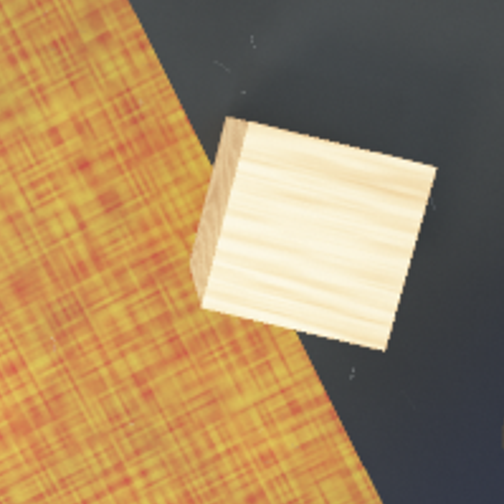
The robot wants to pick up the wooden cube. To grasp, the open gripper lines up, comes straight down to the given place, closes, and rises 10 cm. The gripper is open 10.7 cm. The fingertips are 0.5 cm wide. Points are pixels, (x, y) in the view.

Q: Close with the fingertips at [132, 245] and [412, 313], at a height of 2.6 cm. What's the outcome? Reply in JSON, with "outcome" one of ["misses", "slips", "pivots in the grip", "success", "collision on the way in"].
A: {"outcome": "success"}
